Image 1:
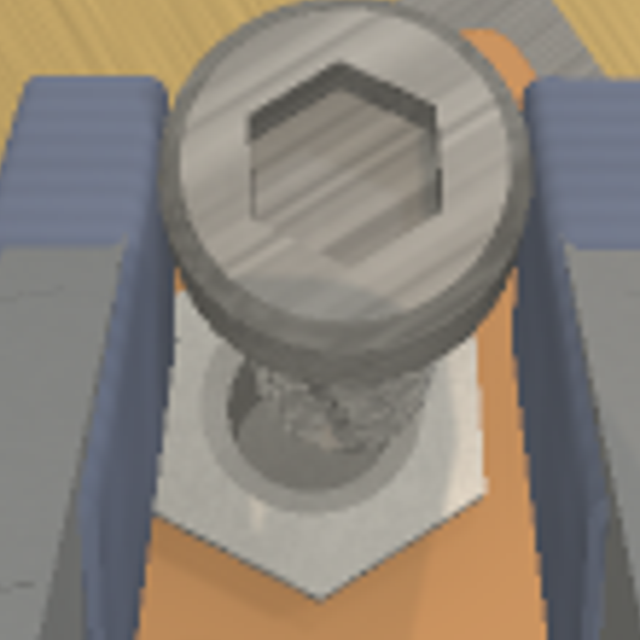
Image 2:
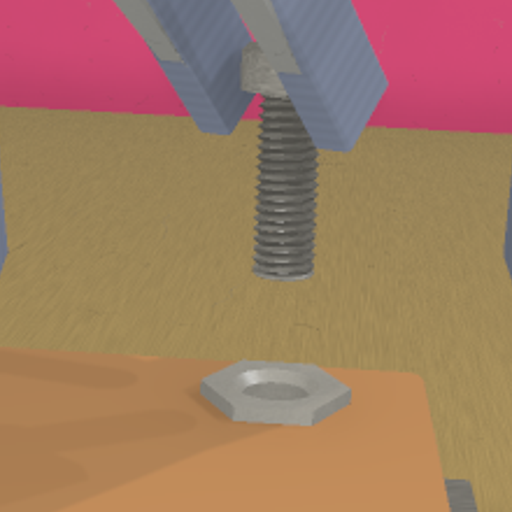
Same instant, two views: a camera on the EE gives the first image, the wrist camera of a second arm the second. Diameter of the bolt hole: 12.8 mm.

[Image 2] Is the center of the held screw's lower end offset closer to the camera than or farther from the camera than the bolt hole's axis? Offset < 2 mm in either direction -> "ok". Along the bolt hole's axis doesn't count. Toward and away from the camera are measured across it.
Closer

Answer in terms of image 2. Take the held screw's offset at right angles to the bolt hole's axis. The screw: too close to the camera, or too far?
Too close

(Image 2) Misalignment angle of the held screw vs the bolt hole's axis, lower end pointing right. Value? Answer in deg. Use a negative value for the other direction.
0
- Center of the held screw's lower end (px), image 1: (343, 367)
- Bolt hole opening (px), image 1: (311, 403)
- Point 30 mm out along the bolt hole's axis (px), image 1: (317, 310)
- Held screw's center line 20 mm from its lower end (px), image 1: (344, 287)
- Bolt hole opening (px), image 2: (275, 384)
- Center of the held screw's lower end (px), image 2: (282, 273)
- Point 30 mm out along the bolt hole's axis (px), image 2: (283, 234)
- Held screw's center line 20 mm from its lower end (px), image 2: (287, 169)
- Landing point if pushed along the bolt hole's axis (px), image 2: (277, 389)
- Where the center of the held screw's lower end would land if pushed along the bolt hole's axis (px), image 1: (335, 432)

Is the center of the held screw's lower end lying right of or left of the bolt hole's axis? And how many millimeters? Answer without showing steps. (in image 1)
1.8 mm right

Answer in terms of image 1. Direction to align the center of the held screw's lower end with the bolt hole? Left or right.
Left
